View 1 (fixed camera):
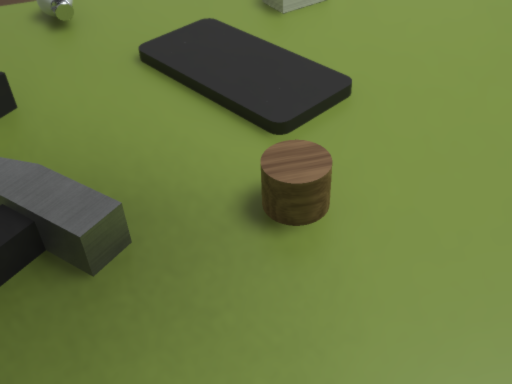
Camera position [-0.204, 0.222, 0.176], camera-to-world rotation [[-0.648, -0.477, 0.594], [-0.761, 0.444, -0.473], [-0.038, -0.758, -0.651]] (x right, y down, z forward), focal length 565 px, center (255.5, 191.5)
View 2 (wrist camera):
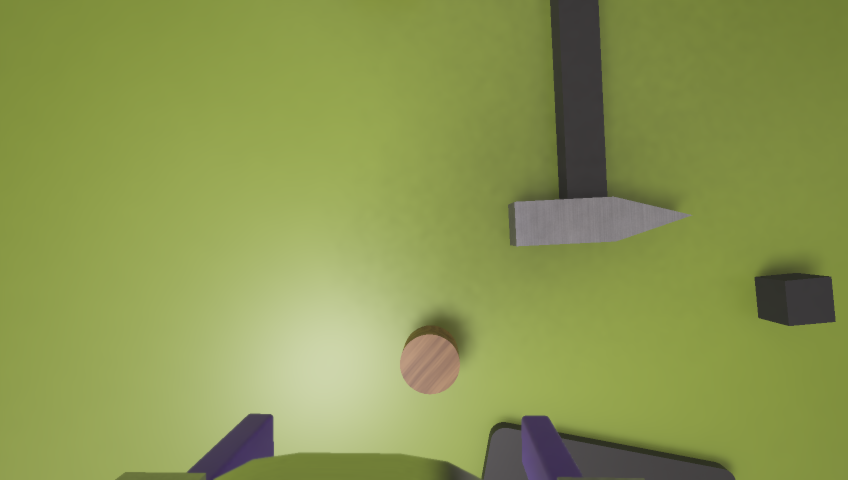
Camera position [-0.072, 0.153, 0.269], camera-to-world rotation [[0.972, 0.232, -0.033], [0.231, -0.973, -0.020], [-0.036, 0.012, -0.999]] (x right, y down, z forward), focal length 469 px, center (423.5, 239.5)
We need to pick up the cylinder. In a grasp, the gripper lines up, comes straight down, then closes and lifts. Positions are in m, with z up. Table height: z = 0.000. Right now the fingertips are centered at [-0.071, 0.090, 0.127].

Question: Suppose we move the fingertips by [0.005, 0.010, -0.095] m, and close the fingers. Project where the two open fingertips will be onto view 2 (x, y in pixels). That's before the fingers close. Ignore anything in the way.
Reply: [355, 339] and [503, 340]

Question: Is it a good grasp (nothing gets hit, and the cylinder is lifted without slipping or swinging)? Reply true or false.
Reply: false

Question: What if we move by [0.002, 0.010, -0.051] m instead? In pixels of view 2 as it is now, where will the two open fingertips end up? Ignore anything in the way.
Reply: [329, 361] and [511, 362]

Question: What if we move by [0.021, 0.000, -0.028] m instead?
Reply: [356, 416] and [563, 418]

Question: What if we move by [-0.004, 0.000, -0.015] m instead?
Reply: [279, 414] and [502, 416]

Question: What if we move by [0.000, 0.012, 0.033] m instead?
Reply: [237, 448] and [556, 451]

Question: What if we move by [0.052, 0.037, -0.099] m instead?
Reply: [457, 309] and [605, 308]

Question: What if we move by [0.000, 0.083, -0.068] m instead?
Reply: [370, 192] and [538, 190]

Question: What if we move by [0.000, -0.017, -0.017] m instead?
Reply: [281, 462] and [500, 464]

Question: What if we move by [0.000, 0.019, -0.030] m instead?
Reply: [315, 352] and [519, 352]
